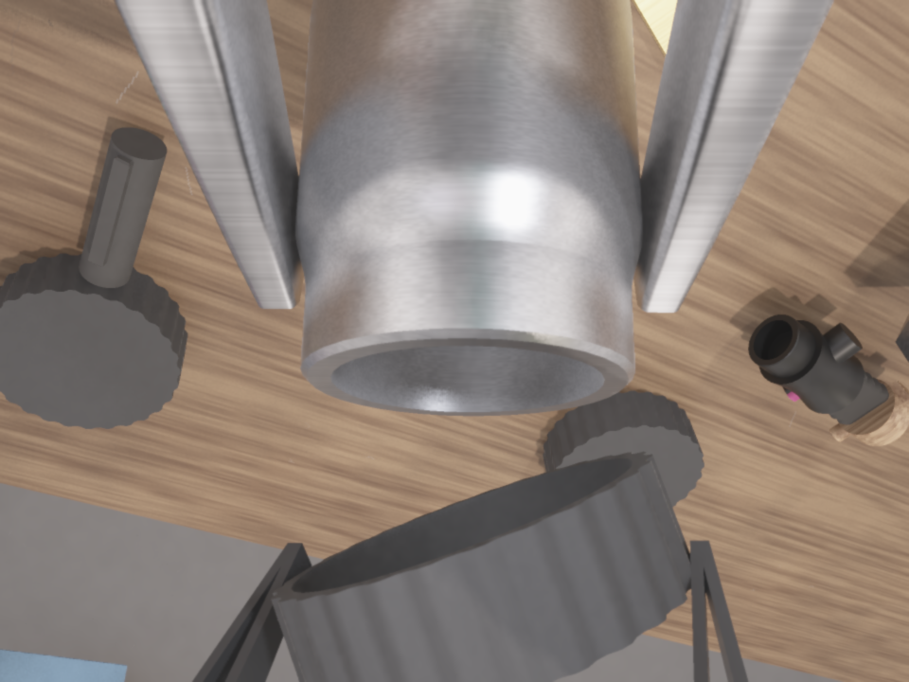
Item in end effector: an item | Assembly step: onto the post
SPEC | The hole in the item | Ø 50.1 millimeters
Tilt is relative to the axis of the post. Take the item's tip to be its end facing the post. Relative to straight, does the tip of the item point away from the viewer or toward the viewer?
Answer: toward
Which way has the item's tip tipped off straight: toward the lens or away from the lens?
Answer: Toward the lens, by 12°.
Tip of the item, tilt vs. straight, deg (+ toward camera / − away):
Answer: 12°
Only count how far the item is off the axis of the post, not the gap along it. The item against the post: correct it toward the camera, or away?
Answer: away
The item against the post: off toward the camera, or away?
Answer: toward the camera
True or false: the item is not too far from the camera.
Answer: True
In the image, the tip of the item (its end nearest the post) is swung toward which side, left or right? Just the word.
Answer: left
